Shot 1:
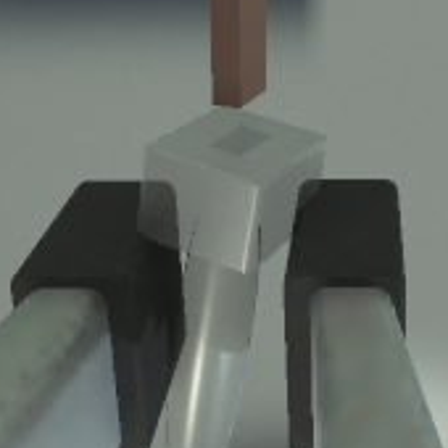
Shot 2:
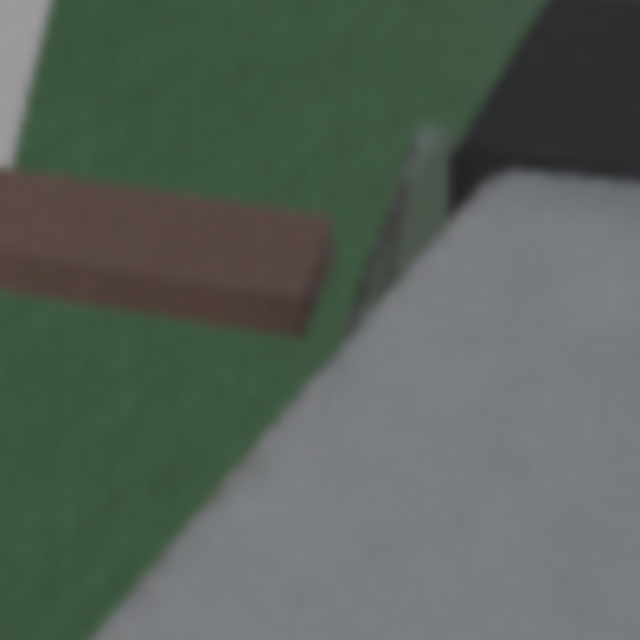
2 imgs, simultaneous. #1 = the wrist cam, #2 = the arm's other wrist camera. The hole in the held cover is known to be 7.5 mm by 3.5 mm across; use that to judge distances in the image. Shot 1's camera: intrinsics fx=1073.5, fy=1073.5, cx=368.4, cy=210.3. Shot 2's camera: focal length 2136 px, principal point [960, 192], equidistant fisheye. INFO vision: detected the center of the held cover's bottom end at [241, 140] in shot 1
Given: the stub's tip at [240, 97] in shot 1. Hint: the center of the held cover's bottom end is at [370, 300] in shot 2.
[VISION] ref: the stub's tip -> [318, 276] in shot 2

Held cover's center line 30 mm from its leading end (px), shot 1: [204, 392]
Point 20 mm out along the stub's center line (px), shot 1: [241, 278]
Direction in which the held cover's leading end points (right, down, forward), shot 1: [0.18, -0.90, -0.41]
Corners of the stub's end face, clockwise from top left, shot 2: [333, 216], [335, 257], [303, 338], [300, 297]
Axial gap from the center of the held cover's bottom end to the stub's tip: 3.6 mm
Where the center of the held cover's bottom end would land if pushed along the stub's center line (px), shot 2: [306, 290]
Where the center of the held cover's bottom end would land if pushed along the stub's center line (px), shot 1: [241, 105]
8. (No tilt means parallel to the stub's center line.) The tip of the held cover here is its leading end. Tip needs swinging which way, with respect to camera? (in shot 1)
Away from the camera.
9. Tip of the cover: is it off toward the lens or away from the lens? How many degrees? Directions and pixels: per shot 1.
Toward the lens, 3°
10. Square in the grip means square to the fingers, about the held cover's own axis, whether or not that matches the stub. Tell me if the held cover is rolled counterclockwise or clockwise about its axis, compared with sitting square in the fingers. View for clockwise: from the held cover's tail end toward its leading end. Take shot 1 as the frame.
Counterclockwise
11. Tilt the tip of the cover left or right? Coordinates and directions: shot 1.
Left
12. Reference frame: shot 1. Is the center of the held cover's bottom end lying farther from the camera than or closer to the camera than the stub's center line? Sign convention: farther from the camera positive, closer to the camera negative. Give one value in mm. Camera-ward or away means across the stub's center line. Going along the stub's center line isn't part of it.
-2.7
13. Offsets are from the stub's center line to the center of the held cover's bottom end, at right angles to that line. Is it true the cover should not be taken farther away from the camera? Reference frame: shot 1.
No
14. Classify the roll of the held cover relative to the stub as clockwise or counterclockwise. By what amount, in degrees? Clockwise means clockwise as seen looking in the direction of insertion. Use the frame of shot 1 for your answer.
Counterclockwise, 3°
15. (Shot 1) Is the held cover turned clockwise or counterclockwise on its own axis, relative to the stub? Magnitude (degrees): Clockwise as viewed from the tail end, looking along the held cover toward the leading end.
Counterclockwise, 3°
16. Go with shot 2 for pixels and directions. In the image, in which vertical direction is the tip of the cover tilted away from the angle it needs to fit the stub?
Up
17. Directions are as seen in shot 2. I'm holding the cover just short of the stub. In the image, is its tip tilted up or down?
Up
